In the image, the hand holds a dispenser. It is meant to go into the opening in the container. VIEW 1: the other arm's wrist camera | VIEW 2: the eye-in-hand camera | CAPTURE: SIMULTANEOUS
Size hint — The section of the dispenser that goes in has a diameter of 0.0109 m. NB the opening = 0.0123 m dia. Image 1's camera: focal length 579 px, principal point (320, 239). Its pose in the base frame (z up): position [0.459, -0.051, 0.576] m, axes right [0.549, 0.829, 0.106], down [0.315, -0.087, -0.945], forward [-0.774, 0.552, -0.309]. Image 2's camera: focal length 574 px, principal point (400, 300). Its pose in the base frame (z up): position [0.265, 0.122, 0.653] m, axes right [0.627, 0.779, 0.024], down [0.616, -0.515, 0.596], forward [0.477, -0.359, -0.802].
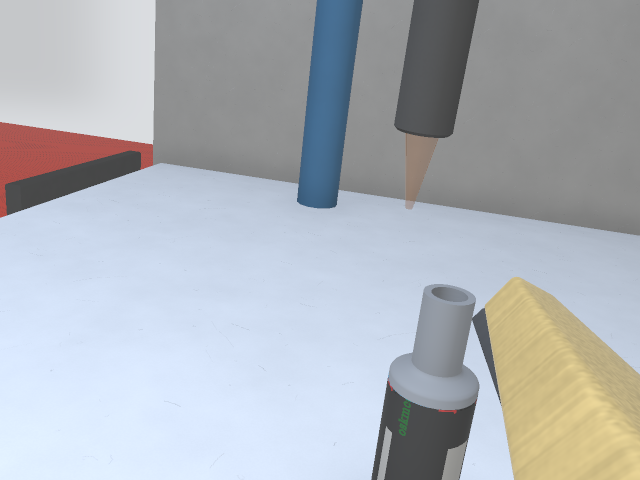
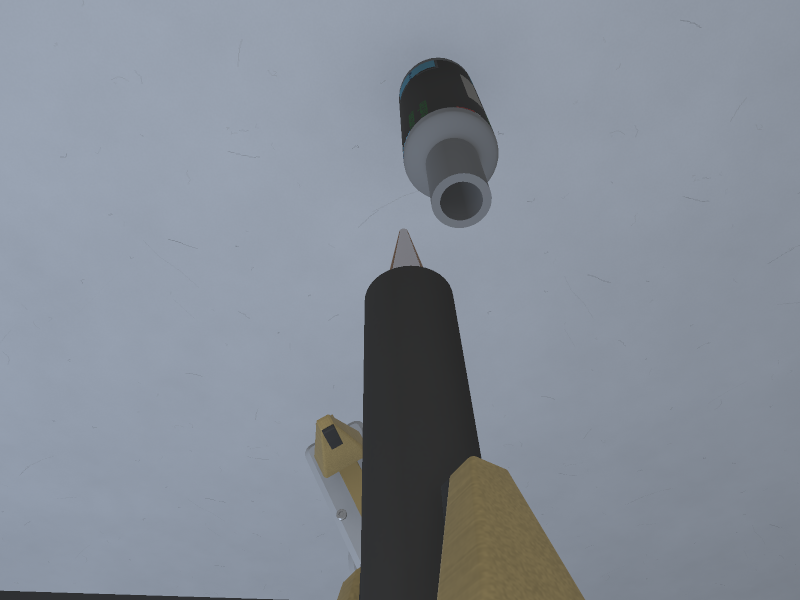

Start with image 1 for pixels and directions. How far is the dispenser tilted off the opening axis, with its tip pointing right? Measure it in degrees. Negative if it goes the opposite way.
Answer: -1

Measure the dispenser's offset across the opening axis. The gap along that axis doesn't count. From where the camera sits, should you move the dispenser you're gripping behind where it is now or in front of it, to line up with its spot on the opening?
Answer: In front

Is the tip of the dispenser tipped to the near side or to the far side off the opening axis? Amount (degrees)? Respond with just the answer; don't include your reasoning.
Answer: 3 degrees to the far side

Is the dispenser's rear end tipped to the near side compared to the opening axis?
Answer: Yes

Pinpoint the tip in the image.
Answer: (409, 208)

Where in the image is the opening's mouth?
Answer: (449, 294)

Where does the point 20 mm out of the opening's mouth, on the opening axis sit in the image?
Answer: (460, 238)

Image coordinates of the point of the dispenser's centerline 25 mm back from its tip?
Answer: (422, 133)

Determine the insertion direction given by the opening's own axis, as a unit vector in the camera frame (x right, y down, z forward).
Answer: [-0.11, 0.95, 0.31]

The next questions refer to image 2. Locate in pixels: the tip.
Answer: (403, 232)

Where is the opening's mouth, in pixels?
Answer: (461, 201)

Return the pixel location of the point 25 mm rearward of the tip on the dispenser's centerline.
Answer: (408, 296)

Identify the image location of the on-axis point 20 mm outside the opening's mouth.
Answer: (470, 236)

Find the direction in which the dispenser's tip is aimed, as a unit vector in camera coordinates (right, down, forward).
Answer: [-0.04, -0.64, 0.77]

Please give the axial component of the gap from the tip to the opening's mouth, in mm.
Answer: 26.3

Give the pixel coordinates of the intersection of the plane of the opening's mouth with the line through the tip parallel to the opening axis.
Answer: (400, 185)

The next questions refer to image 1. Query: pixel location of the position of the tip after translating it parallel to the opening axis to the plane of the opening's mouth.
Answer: (397, 281)

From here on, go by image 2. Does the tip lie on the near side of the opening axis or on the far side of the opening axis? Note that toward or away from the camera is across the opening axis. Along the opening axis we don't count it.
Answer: Near side

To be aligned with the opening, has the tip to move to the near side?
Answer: No
